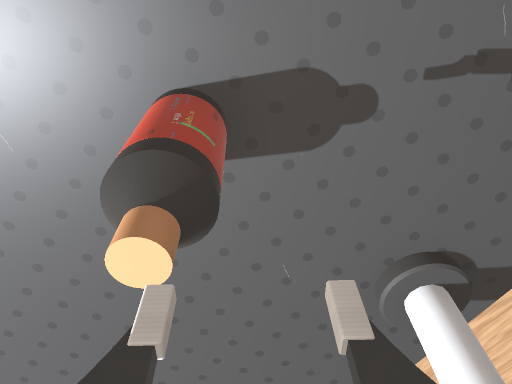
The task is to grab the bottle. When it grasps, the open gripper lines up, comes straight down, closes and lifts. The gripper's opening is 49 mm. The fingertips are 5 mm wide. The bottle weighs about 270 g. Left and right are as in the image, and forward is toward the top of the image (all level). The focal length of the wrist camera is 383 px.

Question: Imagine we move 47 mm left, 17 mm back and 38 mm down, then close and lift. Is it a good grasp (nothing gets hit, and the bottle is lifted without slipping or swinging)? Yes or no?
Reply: Yes

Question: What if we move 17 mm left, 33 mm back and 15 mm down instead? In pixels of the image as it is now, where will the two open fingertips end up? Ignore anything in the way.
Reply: (149, 325) and (270, 322)

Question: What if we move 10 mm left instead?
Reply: (145, 292) and (295, 288)
